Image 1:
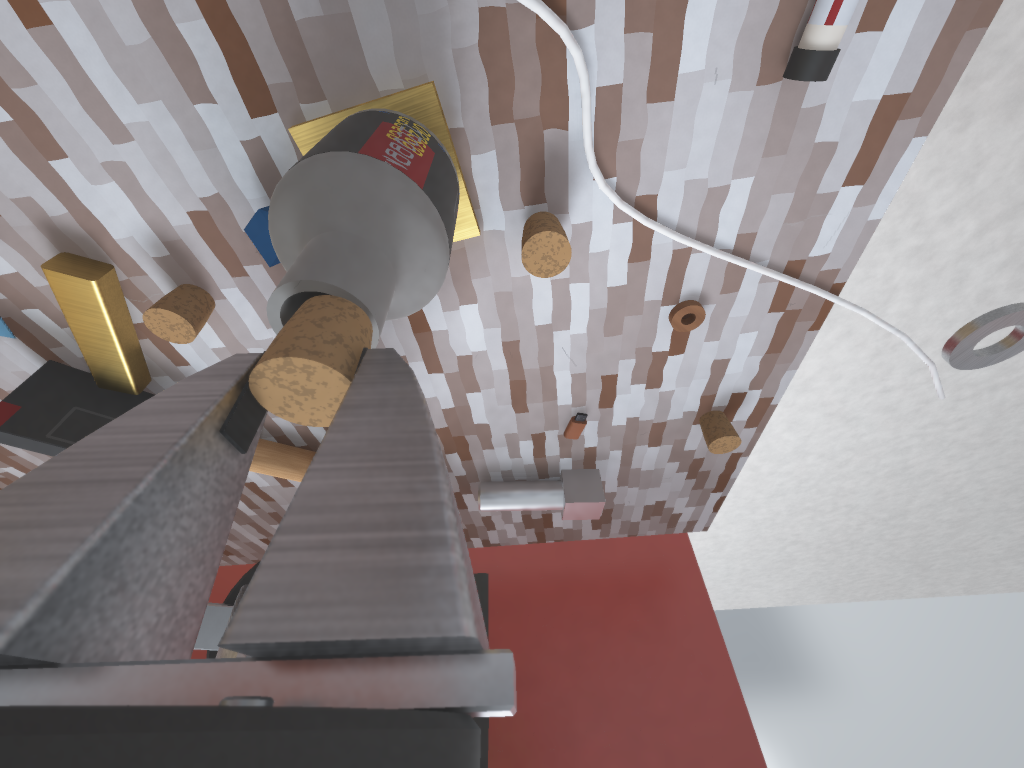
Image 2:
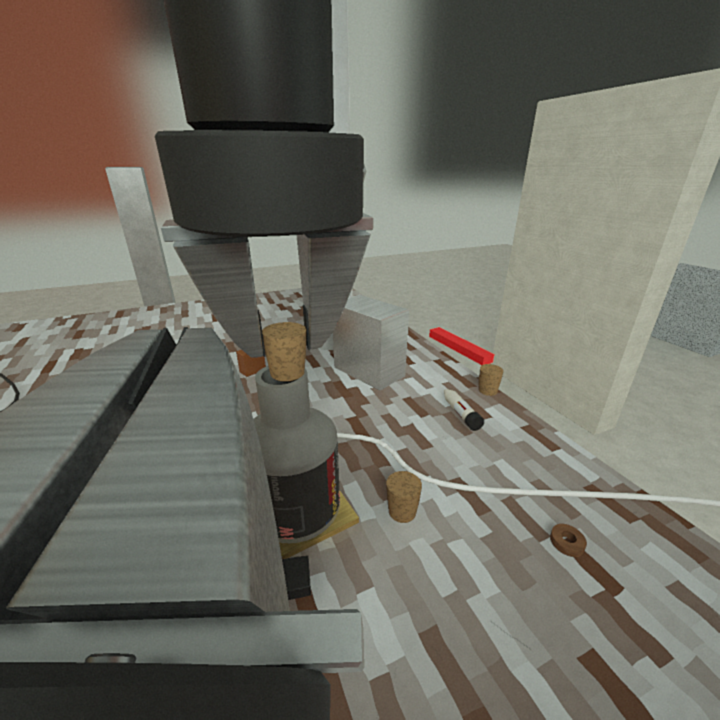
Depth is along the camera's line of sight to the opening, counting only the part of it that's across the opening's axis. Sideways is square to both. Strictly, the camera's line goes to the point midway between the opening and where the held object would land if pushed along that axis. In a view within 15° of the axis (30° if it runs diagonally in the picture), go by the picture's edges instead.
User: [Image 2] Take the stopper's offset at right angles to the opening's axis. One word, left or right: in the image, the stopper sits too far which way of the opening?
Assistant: right

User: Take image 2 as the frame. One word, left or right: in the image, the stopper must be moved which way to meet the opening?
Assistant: left

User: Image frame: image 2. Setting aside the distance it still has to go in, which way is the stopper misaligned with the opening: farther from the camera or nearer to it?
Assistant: Farther

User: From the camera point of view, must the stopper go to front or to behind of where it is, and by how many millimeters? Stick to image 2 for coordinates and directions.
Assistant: To front, 0.9 mm

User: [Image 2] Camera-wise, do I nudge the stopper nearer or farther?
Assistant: nearer
